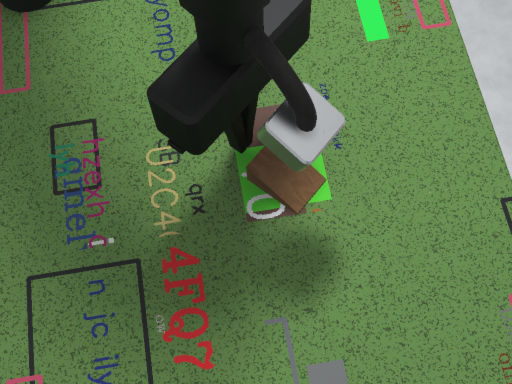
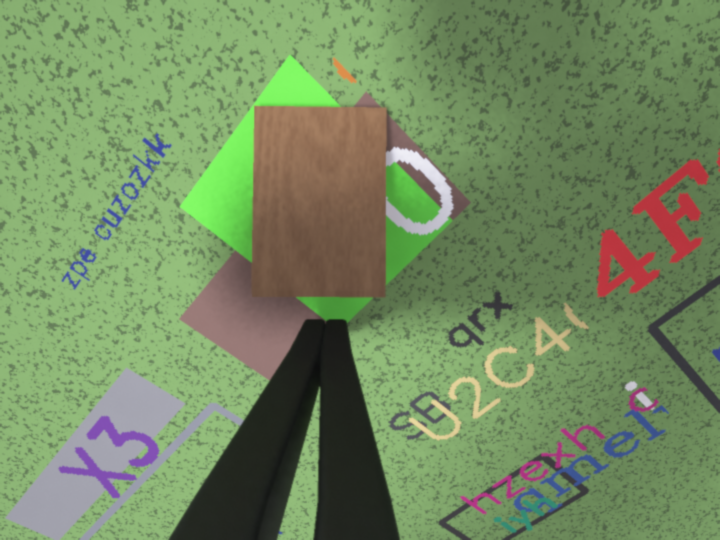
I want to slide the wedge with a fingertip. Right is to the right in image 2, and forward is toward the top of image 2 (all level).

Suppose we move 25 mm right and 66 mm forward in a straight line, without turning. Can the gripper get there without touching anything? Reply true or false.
false
